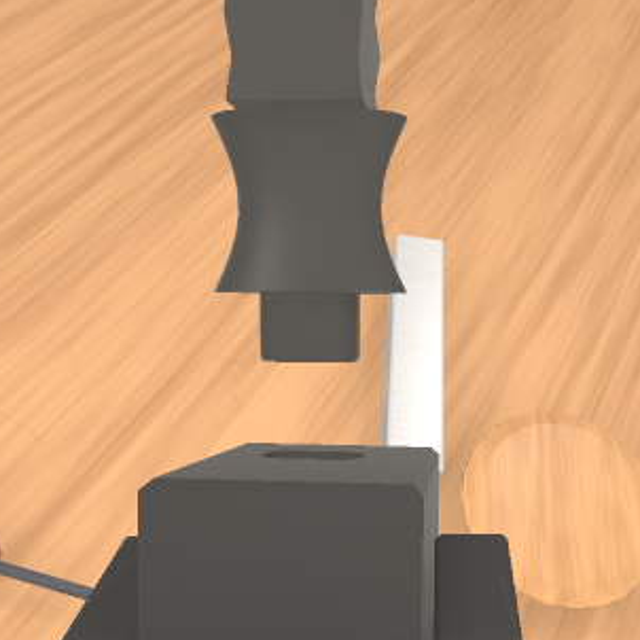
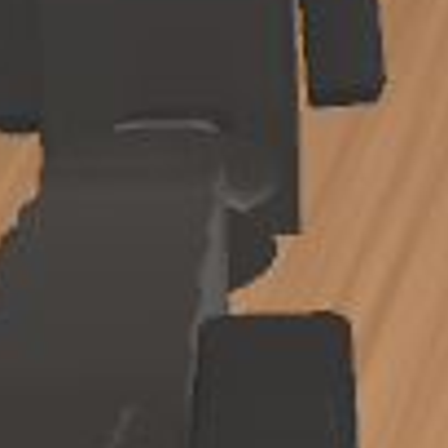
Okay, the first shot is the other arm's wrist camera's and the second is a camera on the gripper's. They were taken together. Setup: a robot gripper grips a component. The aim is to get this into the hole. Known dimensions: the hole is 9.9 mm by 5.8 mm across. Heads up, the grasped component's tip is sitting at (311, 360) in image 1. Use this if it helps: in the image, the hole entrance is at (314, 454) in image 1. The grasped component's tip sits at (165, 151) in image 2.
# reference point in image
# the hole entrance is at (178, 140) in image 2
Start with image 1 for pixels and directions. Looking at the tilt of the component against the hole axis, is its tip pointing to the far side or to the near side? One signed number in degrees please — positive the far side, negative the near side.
3

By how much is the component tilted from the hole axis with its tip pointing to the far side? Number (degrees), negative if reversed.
3

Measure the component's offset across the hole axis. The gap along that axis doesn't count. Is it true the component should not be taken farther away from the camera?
No

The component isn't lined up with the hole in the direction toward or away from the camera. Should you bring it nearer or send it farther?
Farther
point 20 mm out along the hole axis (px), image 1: (316, 250)
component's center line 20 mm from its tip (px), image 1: (309, 143)
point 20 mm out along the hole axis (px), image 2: (156, 231)
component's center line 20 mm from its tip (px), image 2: (140, 240)
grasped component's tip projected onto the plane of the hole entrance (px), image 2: (175, 114)
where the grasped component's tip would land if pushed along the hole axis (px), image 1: (310, 458)
